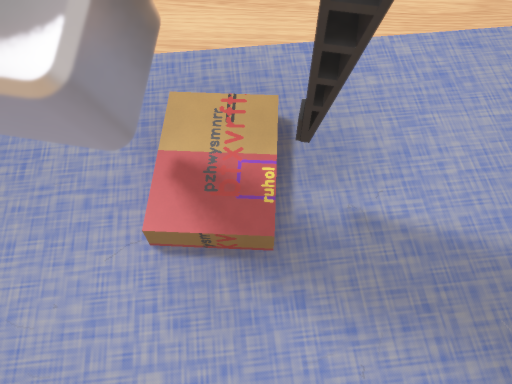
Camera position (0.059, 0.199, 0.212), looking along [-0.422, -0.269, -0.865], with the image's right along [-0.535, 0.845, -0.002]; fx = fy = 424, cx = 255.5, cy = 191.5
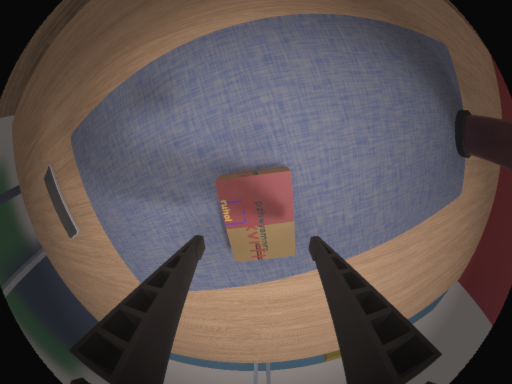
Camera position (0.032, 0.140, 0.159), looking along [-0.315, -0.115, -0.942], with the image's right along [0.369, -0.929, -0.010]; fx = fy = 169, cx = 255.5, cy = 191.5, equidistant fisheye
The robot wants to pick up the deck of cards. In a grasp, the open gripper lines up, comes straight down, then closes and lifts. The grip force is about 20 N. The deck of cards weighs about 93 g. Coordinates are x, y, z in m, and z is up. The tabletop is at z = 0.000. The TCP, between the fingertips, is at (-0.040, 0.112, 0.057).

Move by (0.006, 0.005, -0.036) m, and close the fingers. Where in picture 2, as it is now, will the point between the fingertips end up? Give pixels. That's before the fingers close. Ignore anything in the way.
(254, 213)

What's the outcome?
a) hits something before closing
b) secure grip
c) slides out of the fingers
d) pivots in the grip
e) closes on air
e

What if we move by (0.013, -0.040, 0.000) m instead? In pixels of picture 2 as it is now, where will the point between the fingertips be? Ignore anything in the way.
(310, 245)

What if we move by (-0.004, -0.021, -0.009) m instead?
(278, 248)

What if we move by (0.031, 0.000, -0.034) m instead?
(270, 192)

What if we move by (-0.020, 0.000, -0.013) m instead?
(248, 252)
